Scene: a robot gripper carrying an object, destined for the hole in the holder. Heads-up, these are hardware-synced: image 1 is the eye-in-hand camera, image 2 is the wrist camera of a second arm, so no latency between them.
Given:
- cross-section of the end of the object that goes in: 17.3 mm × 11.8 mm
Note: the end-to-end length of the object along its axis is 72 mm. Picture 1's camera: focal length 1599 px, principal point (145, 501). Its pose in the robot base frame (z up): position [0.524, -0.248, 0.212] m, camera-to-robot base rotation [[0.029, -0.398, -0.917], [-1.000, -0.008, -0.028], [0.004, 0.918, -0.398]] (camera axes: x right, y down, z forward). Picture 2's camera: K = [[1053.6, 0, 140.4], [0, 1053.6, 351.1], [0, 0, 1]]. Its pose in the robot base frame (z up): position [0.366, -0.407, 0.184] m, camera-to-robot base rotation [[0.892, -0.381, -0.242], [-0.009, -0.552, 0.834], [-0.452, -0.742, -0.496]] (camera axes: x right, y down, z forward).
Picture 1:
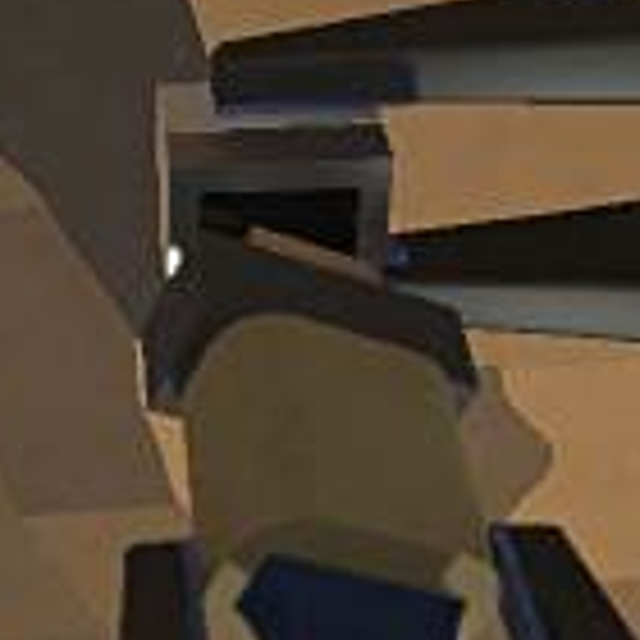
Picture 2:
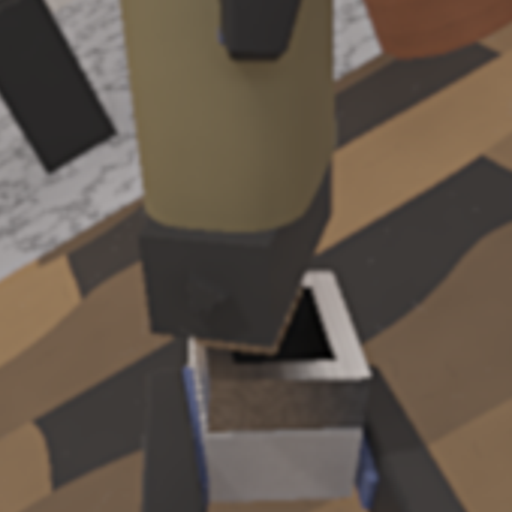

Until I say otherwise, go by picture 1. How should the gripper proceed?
Swing the object's tail end 6° toward the viewer, pivoting on its tip. Roll it 23° anticlockwise, as seen from its tail end. Move the object 4 mm toward the viewer. Then push it straight in.
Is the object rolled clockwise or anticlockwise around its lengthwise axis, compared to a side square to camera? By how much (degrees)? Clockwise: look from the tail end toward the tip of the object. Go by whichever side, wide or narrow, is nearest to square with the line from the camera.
Clockwise, 34°
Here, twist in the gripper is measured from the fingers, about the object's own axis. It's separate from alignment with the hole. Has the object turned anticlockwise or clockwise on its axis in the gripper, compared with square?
Clockwise
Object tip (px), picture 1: (291, 276)
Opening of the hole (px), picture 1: (278, 242)
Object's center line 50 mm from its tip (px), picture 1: (343, 562)
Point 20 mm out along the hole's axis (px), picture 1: (298, 327)
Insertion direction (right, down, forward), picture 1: [-0.05, -0.64, 0.77]
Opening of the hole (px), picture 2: (275, 323)
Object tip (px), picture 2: (251, 317)
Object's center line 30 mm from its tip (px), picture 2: (239, 132)
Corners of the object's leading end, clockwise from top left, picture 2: (230, 285), (300, 292), (273, 354), (198, 345)
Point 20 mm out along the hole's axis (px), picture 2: (285, 206)
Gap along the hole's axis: 2 mm
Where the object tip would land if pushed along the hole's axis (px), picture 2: (250, 329)
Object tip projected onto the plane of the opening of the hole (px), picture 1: (289, 268)
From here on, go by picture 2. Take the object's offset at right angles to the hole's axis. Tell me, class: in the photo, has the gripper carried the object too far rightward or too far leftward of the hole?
It has carried it too far leftward.
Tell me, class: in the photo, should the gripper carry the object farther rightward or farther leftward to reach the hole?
It should carry it farther rightward.
